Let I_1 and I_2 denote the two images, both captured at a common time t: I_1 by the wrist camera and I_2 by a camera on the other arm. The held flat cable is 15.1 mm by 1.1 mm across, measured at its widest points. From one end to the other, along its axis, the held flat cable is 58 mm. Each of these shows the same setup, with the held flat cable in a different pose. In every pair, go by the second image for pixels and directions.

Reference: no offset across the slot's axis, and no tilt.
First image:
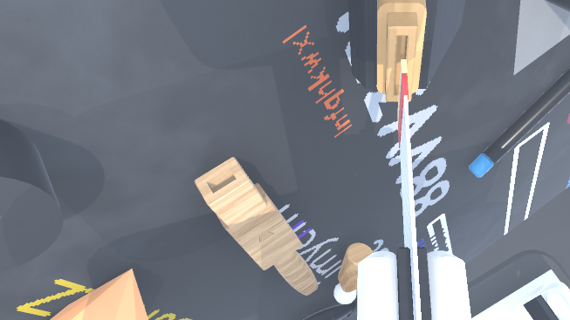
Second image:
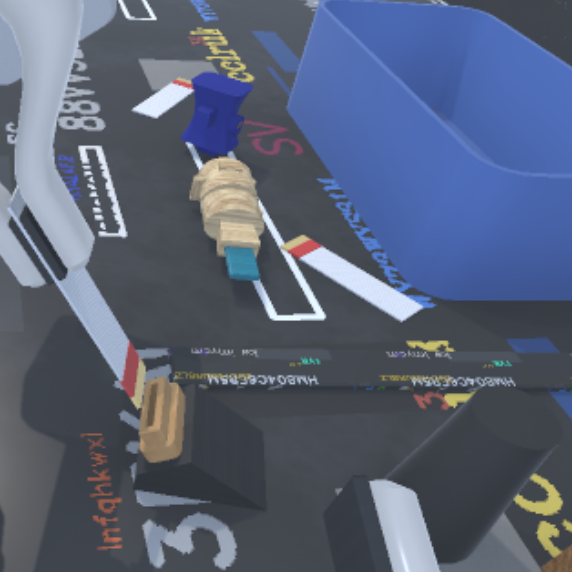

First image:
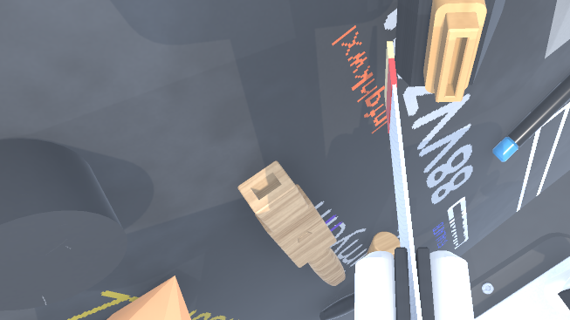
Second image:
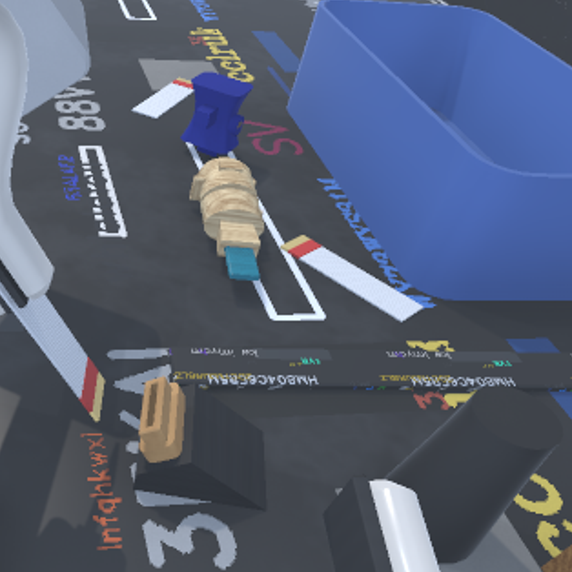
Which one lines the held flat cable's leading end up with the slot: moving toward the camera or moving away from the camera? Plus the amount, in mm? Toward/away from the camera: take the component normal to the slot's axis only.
toward, 10 mm

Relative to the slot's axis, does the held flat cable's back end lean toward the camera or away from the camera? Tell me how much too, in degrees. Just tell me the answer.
toward, 4 degrees

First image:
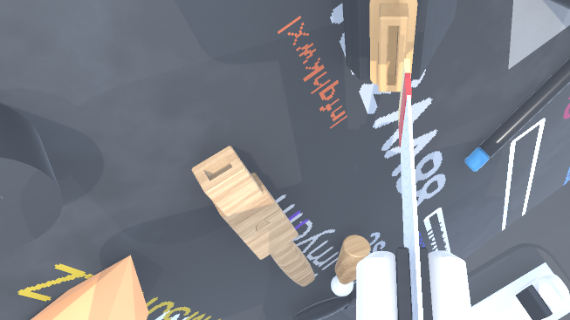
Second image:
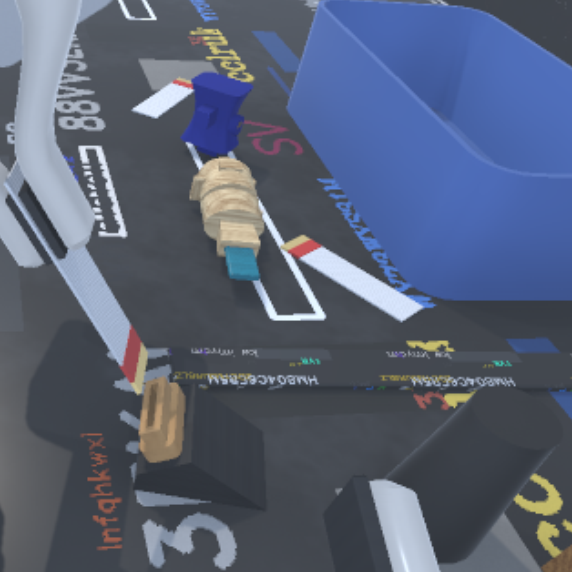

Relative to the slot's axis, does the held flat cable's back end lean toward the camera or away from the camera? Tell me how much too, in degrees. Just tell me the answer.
0 degrees

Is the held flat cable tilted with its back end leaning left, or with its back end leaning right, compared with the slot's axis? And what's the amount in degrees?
0 degrees
